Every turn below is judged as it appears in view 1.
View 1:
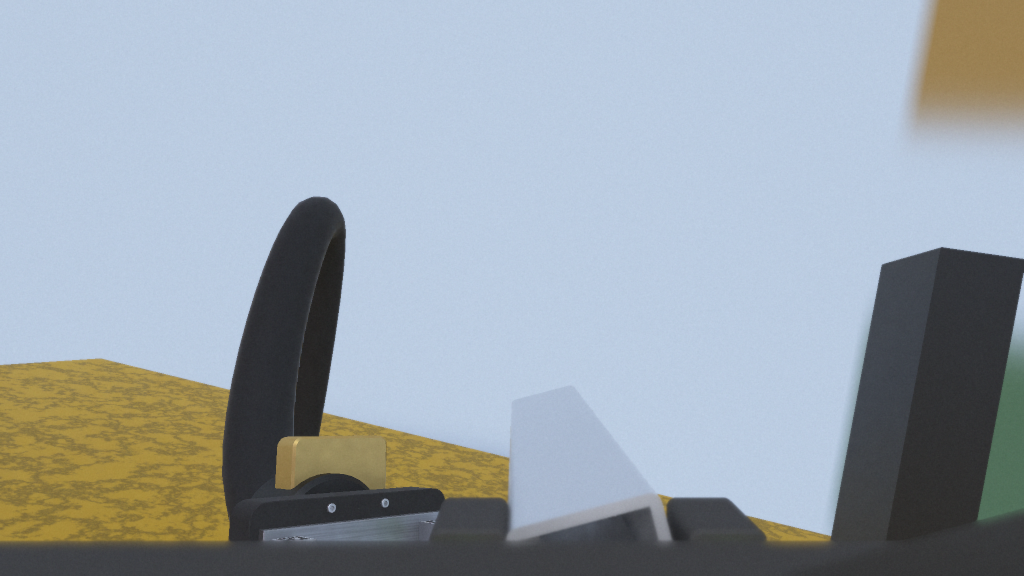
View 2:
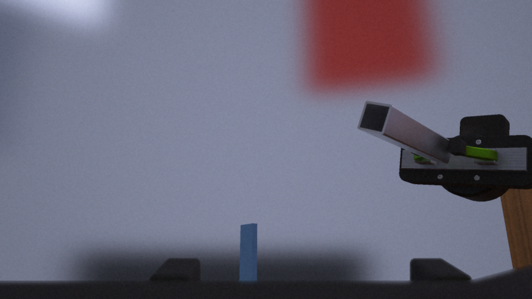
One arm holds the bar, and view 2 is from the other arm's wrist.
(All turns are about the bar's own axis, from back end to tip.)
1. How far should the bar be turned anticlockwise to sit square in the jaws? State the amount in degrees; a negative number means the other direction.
-15
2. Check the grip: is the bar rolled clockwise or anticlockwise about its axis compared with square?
Anticlockwise
